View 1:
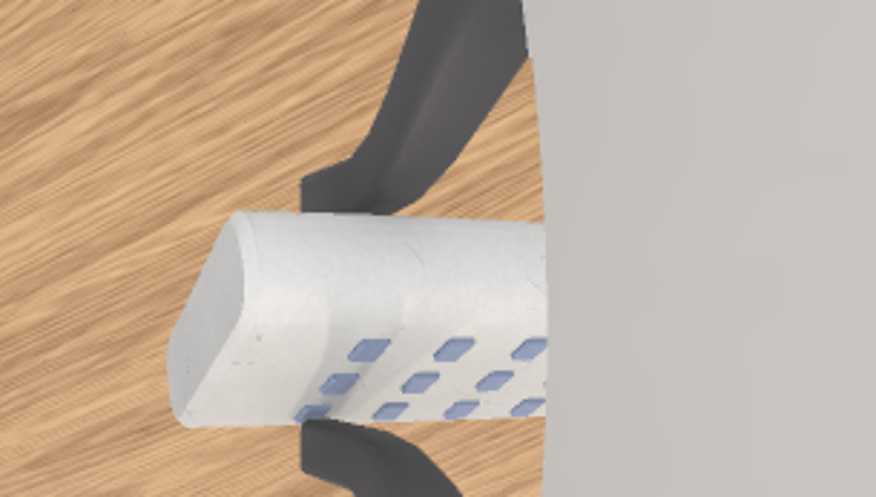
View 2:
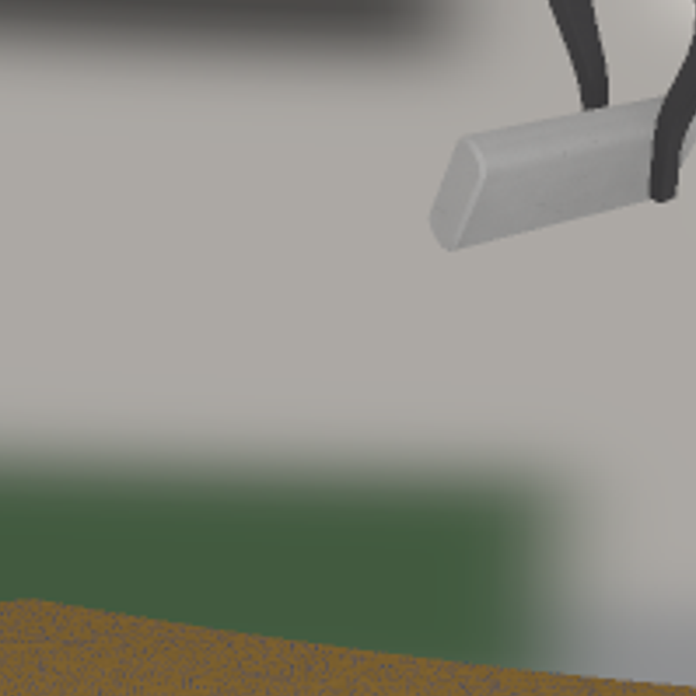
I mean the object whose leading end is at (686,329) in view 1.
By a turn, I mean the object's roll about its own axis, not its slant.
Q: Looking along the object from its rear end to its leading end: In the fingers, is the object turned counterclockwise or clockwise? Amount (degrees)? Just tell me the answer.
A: Counterclockwise, 27°
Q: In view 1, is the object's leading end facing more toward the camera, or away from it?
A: Away
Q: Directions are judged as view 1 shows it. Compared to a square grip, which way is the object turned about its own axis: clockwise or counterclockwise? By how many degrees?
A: Counterclockwise, 27°
